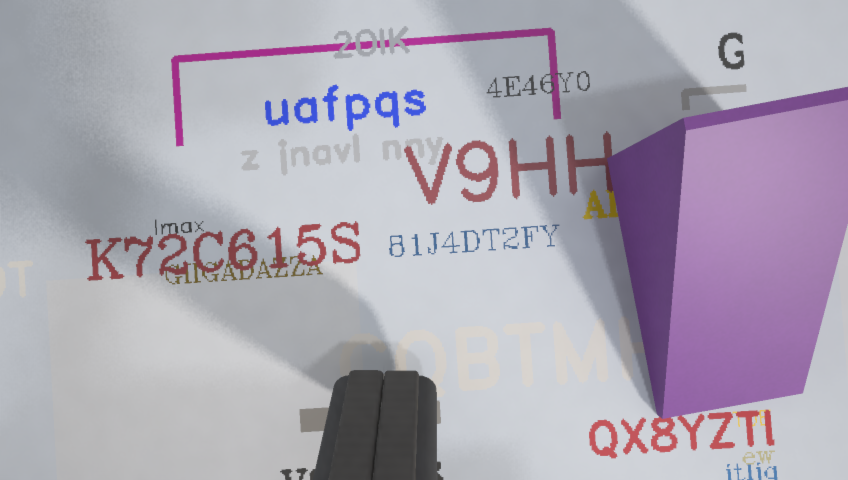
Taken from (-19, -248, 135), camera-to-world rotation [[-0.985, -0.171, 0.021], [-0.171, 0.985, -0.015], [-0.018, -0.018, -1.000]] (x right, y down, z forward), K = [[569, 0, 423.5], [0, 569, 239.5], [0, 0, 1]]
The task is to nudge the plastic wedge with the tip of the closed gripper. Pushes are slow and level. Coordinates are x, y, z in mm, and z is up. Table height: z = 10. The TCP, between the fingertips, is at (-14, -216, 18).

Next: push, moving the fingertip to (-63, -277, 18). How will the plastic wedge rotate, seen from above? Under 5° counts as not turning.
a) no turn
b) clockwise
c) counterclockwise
b

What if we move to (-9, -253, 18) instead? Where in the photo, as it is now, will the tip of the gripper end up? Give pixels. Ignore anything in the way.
(393, 217)
